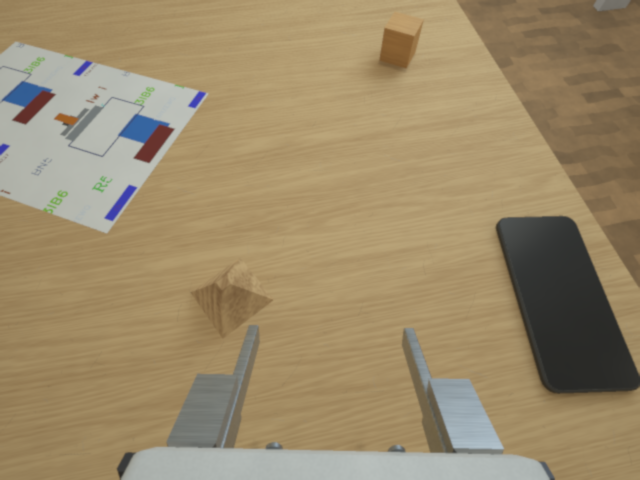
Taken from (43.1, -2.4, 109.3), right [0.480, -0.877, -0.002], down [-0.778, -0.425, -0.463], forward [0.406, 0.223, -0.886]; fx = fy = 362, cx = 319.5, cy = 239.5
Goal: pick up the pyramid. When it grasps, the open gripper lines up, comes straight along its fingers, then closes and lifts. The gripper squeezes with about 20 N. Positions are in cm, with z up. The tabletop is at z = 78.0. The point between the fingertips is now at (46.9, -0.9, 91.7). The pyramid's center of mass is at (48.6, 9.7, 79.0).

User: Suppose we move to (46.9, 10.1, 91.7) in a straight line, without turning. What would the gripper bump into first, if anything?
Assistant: Nothing
